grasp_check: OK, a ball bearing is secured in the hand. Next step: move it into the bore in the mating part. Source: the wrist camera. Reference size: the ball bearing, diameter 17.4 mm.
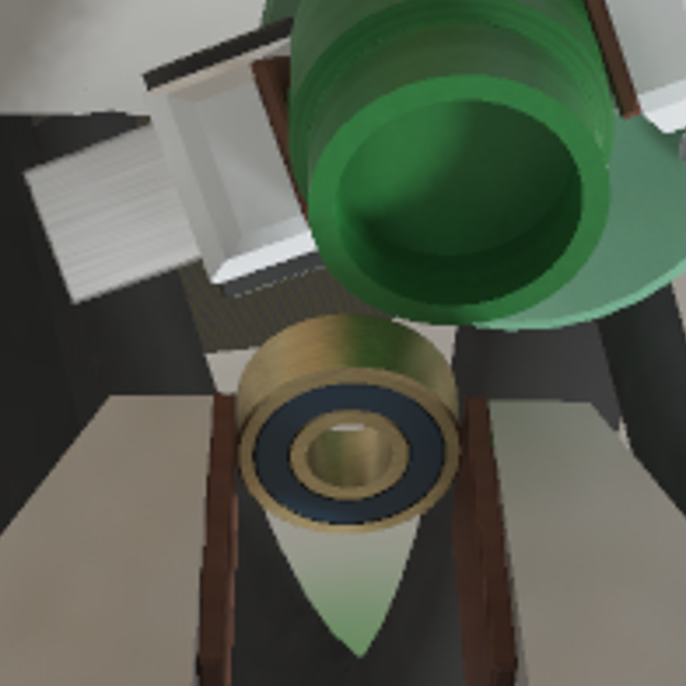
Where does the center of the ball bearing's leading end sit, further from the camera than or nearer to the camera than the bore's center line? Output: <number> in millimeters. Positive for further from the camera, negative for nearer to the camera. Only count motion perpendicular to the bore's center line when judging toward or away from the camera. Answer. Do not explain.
17.4
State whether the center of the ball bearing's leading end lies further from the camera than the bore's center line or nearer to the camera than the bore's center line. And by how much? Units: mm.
17.4 mm further
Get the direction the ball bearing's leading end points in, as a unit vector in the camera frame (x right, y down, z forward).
[-0.02, -0.64, 0.76]
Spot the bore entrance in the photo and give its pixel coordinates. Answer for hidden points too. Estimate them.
(458, 207)
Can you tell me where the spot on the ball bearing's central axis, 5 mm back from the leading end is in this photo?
(348, 443)
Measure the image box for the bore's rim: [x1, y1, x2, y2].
[334, 99, 582, 305]
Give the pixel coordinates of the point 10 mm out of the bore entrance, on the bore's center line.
(468, 290)
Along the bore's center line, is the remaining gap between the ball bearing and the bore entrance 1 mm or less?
yes
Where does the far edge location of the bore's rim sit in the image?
(462, 305)
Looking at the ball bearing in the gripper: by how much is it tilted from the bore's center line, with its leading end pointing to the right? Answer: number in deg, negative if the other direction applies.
-1
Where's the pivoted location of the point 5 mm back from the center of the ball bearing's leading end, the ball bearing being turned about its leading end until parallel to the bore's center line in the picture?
(347, 442)
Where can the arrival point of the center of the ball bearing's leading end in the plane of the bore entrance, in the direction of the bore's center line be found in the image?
(346, 397)
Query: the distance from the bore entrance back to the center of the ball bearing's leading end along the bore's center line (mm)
0.3
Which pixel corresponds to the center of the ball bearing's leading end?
(346, 400)
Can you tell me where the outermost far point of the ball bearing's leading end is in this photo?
(354, 479)
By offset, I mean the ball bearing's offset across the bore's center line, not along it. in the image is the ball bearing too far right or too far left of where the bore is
too far left
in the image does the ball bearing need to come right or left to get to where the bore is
right
